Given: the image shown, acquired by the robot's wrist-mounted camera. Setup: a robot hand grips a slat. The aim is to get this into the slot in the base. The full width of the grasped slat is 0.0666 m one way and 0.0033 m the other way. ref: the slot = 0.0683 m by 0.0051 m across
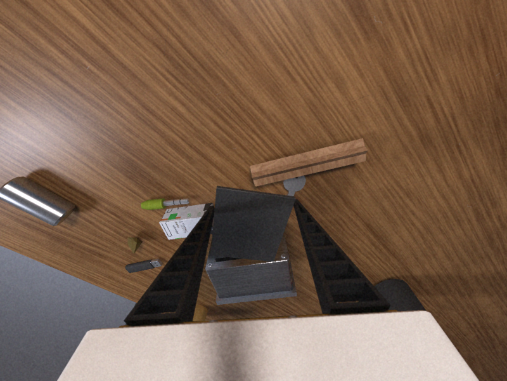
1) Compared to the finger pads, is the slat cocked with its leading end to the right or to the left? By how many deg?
left, 15 degrees

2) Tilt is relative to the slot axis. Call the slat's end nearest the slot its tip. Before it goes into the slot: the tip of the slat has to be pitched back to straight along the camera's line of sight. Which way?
Toward the lens

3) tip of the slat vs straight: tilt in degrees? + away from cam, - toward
+7°

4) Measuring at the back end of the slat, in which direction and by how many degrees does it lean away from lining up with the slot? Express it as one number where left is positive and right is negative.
-19°

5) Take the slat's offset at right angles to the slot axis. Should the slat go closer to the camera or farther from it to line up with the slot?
Farther

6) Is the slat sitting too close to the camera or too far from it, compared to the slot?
Too close

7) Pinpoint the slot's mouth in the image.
(243,256)

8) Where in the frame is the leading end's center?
(242,257)

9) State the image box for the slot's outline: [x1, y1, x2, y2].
[214, 251, 273, 262]

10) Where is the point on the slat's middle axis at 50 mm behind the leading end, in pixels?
(250,222)

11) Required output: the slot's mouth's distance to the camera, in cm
24.1 cm

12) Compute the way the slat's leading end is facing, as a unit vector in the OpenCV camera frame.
[-0.17, 0.82, 0.54]

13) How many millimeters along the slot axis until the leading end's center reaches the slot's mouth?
11.5 mm

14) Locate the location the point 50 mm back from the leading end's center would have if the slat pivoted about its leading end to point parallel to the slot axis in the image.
(231,221)

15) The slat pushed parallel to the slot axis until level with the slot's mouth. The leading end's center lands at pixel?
(244,264)
